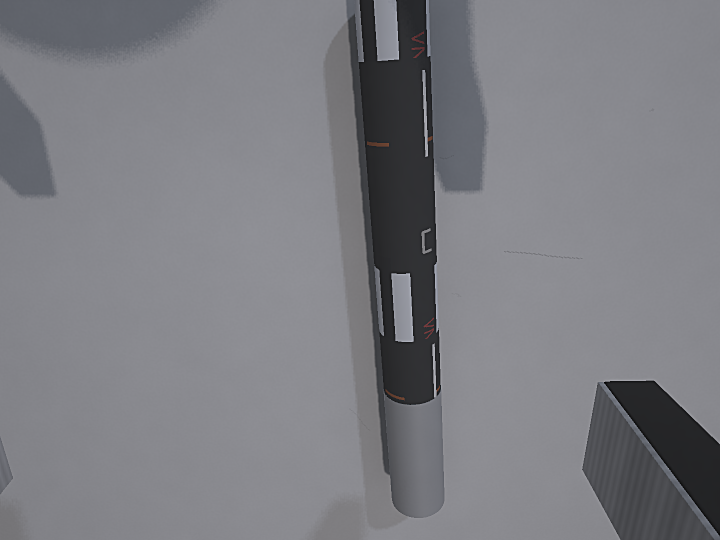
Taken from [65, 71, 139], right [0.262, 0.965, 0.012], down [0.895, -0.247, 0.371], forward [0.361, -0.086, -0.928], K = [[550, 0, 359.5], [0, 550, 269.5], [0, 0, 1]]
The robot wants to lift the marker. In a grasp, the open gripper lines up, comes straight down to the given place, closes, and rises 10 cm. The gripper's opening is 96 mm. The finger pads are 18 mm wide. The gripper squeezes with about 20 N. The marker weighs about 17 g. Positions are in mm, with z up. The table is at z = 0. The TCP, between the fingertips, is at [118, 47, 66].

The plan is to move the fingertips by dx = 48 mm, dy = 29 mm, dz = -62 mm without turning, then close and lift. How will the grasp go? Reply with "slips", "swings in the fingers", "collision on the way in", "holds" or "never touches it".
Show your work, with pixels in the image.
Open fingertips: [296, 405] and [620, 400]
Their height above the table: 4 mm
Way in: clear.
The fingers overlap it by 13 mm from their tips.
Width at the pads: 19 mm
Once gripped, the pads press on it head-on.
Weight: about 17 g
Center of mass: [406, 291], 36 mm horizontally from the middle of where it's gripped
The pads can hold that.
Answer: holds
